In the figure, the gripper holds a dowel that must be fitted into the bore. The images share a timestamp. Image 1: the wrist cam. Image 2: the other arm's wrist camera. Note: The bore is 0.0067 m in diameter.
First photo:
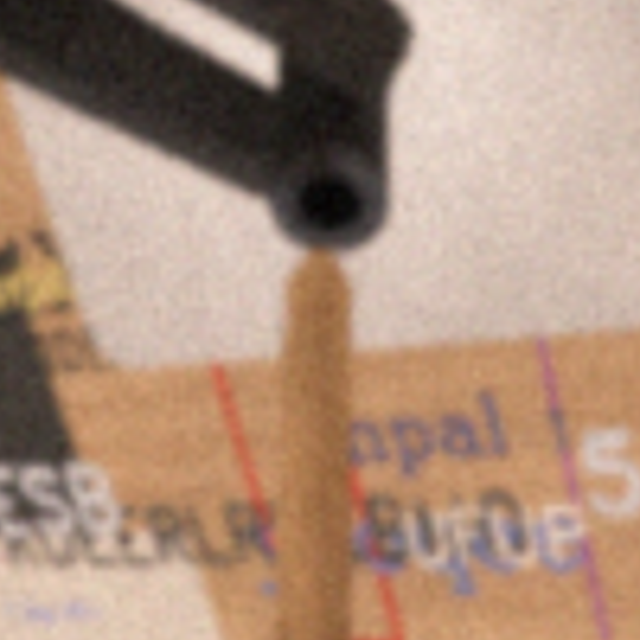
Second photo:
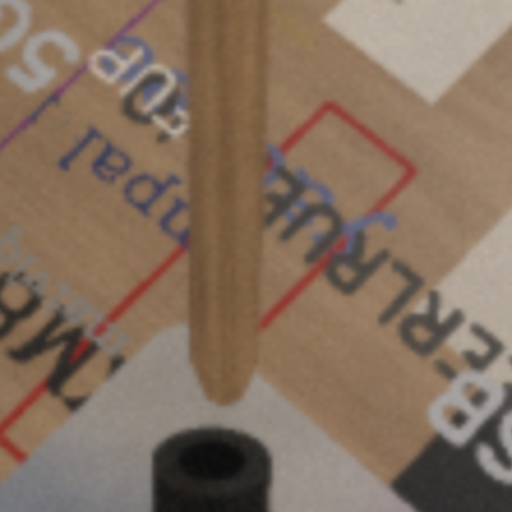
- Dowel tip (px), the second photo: [224, 395]
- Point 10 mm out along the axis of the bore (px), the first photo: [328, 274]
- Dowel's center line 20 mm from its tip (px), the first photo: [316, 417]
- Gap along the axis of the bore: 7.6 mm
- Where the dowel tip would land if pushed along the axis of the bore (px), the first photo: [320, 211]
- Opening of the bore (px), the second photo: [211, 460]

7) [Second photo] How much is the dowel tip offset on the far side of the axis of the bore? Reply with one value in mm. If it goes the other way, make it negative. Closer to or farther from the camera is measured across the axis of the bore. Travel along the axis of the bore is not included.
-0.4
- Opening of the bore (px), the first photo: [330, 204]
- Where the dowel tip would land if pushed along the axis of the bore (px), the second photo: [223, 463]
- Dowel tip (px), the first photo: [319, 264]

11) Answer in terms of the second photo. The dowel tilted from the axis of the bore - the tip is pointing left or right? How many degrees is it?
0 degrees

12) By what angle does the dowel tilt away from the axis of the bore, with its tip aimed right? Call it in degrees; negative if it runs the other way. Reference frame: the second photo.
0

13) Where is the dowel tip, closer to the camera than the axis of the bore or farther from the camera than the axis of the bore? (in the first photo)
Farther

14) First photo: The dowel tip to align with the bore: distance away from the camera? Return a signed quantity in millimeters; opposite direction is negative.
-0.9

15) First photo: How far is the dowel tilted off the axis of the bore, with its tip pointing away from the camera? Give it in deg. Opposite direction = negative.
0
